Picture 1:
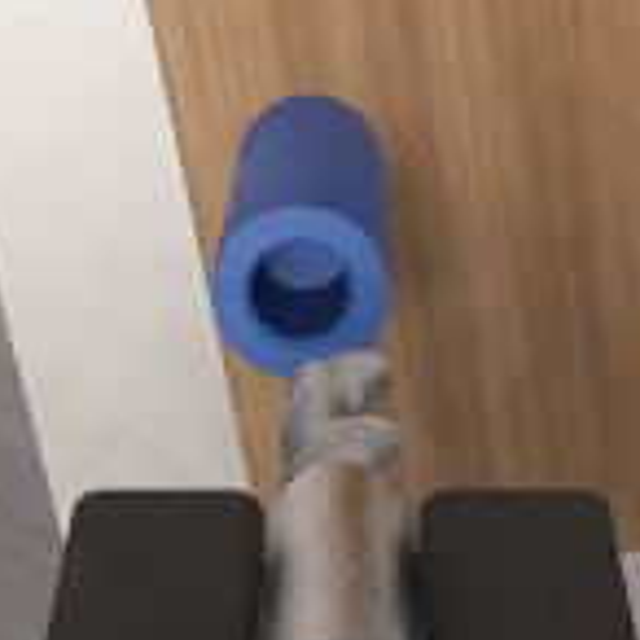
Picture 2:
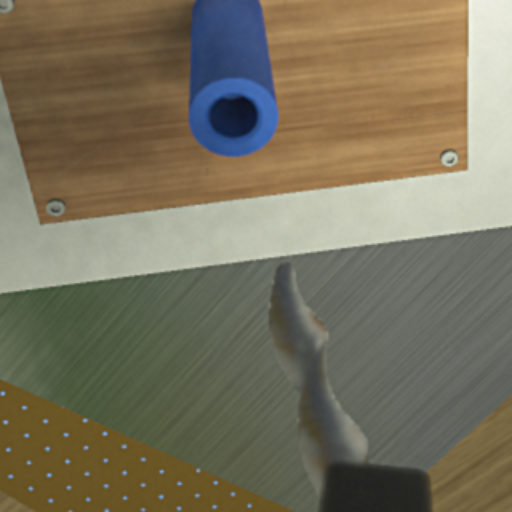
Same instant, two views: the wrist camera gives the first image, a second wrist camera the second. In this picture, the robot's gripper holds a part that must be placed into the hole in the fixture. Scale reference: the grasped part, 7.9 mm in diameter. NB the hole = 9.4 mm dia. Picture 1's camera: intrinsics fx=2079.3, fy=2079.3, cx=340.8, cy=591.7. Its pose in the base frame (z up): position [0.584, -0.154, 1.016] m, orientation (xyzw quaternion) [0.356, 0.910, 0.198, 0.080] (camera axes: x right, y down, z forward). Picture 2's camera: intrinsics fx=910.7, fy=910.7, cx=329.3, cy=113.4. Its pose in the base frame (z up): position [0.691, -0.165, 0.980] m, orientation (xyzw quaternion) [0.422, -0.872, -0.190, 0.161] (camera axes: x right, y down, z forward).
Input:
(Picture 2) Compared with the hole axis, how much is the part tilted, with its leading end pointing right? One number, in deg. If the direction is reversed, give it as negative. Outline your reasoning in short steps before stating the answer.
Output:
Leading end at (283, 282)
30 mm back along its center line: (331, 439)
If it were straight, that would be at (302, 440)
The difference has a component of 29.2 px right
At about 8.31 px/mm, that's 29.2 / 8.31 = 3.5 mm
Its tail end leans asin(3.5 / 30) = 7° that way, so its leading end points left
So: -7
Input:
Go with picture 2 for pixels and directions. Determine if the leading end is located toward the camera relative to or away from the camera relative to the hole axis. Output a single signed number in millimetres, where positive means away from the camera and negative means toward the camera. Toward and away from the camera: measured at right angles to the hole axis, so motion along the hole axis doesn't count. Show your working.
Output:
Picture 2: leading end at (283, 282), hole at (233, 118)
Picture 1: leading end at (341, 380), hole at (299, 294)
Let g be the gap along the axis, d the offset away from picture 2's camera, and s the offset to the right in picture 2
s ≈ 5.7 mm
In picture 2 it looks 24.9 mm out along the axis: 0.47 g + 0.88 d - 0.03 s = 24.9
In picture 1 it looks 3.6 mm across the axis (right is positive): 0.97 d - 0.23 s = 3.6
Solving: g = 43.9 mm, d = 5.1 mm
So: 5.1
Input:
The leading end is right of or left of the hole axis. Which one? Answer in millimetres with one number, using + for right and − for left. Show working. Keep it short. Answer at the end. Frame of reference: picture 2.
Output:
Leading end at (283, 282), hole at (233, 118)
Gap along the axis ≈ 43.7 mm
Pushed straight in, it lands at (266, 139)
Its miss has a component of 30.4 px right
Scale that way ≈ 5.31 px/mm
Offset = 30.4 / 5.31 = 5.7 mm
So: 5.7
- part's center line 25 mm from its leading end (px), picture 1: (341, 465)
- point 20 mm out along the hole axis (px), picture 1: (293, 362)
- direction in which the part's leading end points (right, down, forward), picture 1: [0.00, -0.31, 0.95]
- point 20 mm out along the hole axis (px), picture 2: (237, 174)
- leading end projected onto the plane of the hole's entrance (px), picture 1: (343, 227)
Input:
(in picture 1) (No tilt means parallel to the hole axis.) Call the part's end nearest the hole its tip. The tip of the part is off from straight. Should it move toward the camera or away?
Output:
toward
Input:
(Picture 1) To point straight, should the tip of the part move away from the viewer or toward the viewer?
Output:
toward
